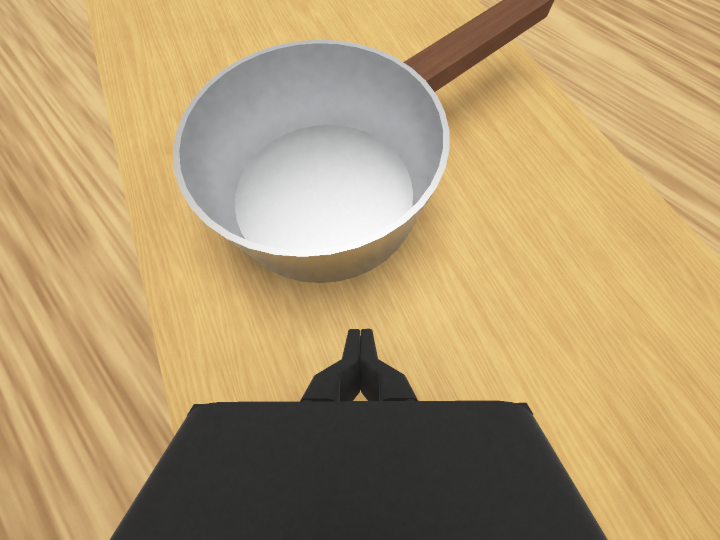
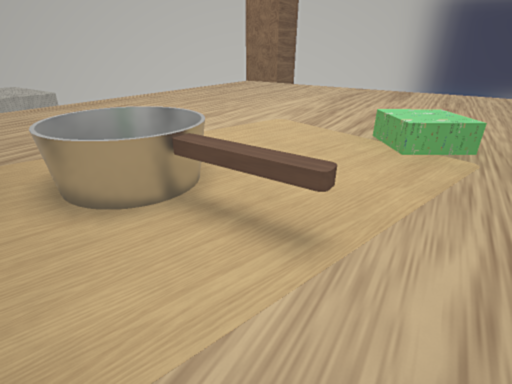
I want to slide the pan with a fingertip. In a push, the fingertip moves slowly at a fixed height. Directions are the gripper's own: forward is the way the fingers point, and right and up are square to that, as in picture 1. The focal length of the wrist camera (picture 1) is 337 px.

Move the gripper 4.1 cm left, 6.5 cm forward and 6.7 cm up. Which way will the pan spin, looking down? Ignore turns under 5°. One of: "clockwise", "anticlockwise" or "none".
clockwise
